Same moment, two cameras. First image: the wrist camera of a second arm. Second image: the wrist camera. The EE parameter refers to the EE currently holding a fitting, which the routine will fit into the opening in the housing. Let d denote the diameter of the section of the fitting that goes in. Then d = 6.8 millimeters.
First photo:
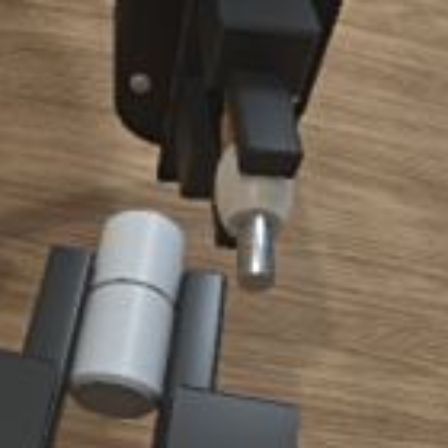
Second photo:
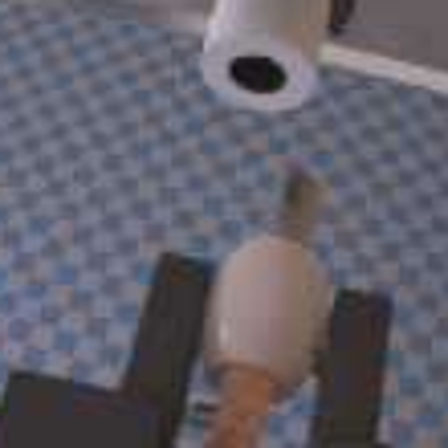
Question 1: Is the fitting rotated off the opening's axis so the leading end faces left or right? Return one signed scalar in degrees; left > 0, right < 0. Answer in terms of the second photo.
-3

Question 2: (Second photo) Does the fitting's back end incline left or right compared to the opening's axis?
Left

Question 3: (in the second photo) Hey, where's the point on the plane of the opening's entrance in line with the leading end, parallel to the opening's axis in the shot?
[300, 181]

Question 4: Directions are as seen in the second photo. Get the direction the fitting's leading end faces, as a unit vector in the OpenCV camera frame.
[0.25, -0.83, 0.50]

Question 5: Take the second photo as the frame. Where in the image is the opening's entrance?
[257, 74]

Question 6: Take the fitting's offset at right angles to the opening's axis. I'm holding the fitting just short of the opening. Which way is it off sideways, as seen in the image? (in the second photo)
Right.

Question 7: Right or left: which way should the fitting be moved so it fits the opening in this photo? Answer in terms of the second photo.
left

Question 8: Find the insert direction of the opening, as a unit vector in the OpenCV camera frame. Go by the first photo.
[-0.19, 0.79, -0.59]

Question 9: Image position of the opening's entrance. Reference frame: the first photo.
[143, 238]

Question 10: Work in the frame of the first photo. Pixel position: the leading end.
[256, 282]

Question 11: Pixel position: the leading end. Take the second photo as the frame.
[299, 186]

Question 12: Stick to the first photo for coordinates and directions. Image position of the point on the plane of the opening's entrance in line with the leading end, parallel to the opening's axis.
[255, 286]

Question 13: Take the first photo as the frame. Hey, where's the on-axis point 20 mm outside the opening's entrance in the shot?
[159, 155]

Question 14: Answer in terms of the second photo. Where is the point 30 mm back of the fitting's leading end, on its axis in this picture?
[249, 381]

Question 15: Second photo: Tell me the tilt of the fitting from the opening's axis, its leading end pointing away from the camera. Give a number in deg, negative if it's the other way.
5

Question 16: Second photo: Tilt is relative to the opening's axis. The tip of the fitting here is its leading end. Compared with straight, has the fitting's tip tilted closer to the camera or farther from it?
Farther from the camera.

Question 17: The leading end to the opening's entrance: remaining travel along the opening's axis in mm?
1 mm

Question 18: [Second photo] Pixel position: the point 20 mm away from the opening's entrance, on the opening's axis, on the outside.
[224, 217]

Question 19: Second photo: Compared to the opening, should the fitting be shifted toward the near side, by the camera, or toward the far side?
Toward the near side, 21 mm.

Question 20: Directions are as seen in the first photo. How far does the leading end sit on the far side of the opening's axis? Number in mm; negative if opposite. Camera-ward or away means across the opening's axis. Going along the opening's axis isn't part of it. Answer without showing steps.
10

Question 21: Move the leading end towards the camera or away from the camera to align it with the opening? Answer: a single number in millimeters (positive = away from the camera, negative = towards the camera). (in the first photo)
-10
